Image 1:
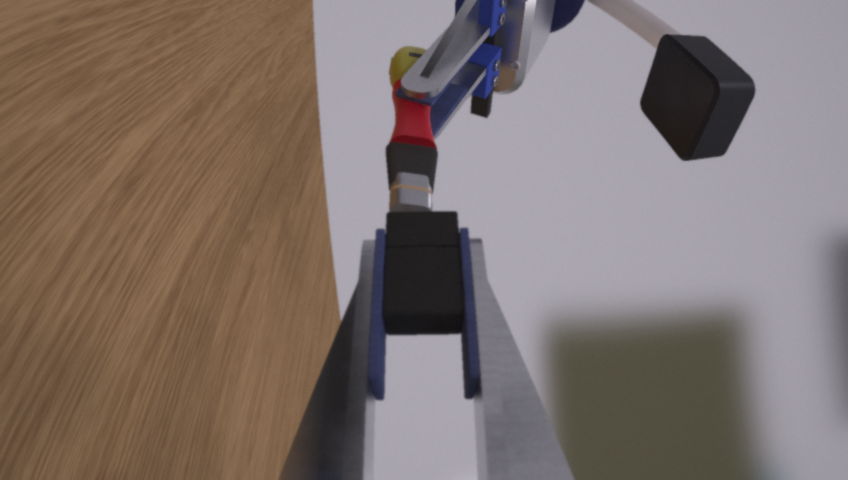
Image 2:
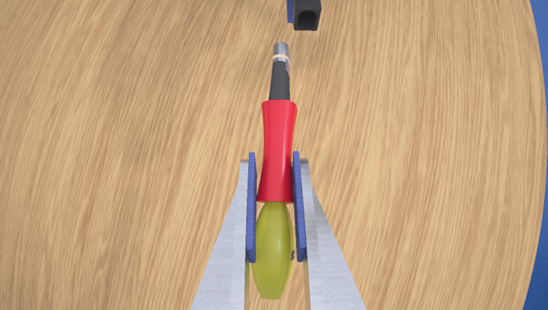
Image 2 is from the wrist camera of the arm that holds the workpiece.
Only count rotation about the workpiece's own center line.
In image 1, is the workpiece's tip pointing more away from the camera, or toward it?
toward
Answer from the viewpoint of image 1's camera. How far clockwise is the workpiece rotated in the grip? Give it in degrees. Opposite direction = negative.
11.1
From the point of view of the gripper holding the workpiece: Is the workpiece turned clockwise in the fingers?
no
